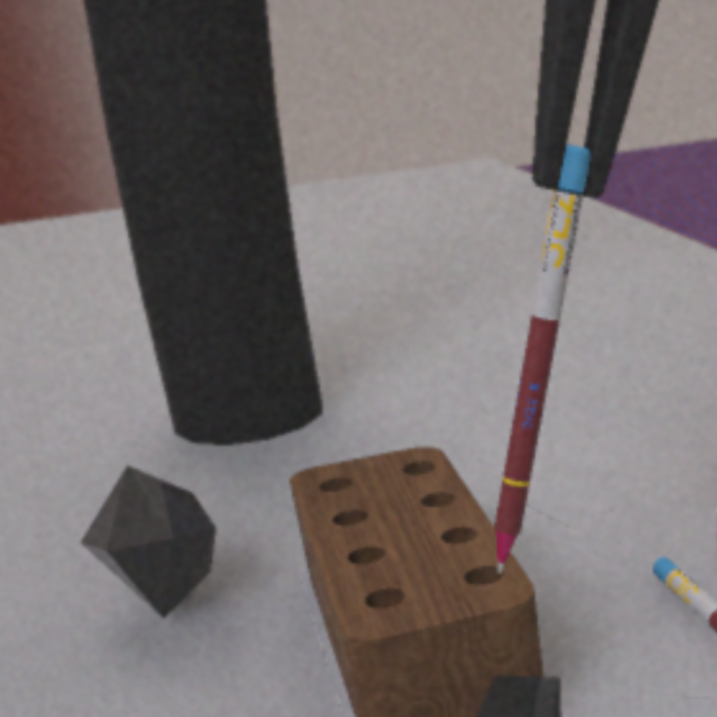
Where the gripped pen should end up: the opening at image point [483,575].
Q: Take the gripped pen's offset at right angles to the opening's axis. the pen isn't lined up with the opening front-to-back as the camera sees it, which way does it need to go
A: back, away from the camera

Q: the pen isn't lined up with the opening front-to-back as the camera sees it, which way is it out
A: forward, toward the camera

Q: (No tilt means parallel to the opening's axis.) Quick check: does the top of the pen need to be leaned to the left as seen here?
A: Yes.

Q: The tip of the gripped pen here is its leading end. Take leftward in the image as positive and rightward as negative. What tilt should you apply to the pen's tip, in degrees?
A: -16°

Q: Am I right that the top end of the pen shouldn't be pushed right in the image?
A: Yes

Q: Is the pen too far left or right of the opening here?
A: right

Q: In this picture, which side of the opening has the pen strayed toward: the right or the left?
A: It has strayed toward the right.

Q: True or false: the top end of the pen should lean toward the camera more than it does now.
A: True
